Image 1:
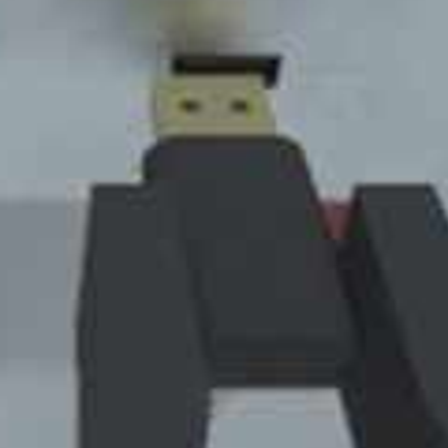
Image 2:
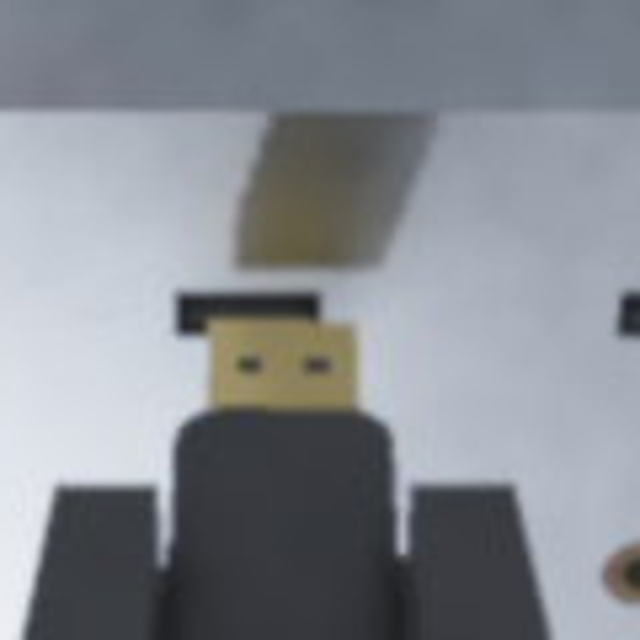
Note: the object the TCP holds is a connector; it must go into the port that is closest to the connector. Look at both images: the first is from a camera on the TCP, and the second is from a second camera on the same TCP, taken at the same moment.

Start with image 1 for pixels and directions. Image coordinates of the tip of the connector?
[204, 92]

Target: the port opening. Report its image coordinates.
[225, 71]

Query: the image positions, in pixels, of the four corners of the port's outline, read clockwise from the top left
[173, 54], [284, 54], [277, 88], [167, 88]

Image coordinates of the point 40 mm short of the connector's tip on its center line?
[271, 348]

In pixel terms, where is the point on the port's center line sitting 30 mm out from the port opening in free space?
[272, 257]

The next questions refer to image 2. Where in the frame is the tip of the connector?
[283, 341]

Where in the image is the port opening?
[247, 314]

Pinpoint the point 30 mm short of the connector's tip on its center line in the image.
[283, 608]

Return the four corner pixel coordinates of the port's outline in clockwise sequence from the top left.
[171, 290], [322, 290], [321, 337], [173, 337]

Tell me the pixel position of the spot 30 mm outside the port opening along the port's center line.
[244, 561]

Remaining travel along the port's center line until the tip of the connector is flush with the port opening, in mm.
4 mm

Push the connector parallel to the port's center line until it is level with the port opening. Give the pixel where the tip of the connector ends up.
[282, 314]

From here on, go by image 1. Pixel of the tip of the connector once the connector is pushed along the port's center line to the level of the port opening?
[199, 71]

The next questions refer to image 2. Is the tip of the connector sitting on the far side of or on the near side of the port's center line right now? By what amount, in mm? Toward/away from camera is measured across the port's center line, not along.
0 mm

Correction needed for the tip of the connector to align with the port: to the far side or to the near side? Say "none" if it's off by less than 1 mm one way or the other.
none

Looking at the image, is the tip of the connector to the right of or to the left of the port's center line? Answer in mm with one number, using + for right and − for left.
3

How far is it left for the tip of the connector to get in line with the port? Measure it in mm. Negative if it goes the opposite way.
3

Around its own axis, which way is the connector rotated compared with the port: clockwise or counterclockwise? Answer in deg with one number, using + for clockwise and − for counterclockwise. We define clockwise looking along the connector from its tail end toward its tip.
0

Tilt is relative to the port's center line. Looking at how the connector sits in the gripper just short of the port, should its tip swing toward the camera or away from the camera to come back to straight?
Its tip should swing 2° away from the camera.

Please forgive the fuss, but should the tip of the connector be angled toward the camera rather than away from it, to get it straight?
No

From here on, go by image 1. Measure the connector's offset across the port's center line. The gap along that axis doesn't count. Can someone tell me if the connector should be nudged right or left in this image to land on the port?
It should be nudged right.

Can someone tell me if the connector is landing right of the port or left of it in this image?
It's landing left of it.
